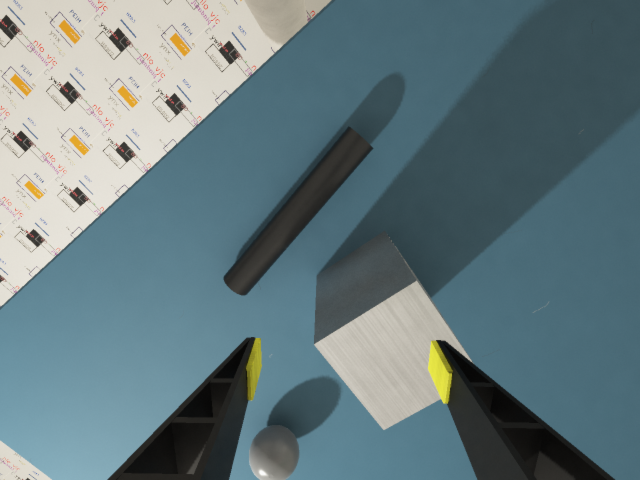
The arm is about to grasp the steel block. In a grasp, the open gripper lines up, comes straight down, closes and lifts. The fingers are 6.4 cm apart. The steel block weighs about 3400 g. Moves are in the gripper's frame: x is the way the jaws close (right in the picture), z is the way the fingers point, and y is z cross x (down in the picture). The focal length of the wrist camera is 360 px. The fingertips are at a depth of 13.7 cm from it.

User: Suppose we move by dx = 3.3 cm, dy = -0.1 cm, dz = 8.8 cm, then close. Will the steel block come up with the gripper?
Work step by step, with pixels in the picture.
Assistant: Open fingertips: [337, 267] and [441, 269]
Their height above the table: 5.9 cm
Way in: clear.
The fingers overlap it by 3.8 cm from their tips.
They meet a corner or a slope.
That's too steep for friction to hold.
Answer: No.
